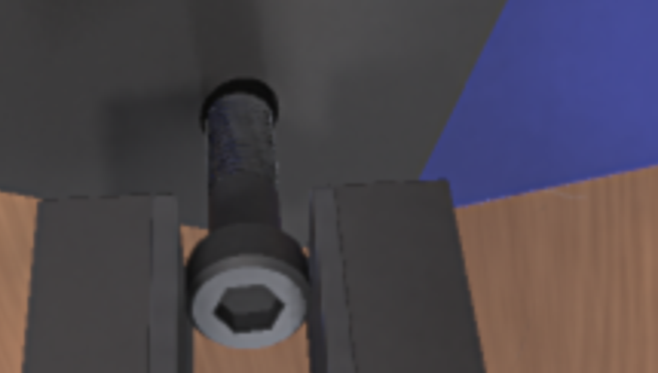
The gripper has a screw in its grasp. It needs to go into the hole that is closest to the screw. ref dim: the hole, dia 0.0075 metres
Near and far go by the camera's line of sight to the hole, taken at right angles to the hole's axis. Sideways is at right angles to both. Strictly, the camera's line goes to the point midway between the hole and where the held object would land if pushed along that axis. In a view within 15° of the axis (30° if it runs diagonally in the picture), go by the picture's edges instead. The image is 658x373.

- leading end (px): (239, 118)
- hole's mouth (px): (239, 114)
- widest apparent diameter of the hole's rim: 82 px
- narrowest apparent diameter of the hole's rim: 69 px
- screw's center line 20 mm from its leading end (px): (247, 273)
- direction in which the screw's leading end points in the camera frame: [-0.02, -0.52, 0.85]
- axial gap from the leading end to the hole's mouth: 1 mm
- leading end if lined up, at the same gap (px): (241, 118)
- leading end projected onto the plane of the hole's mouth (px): (237, 114)
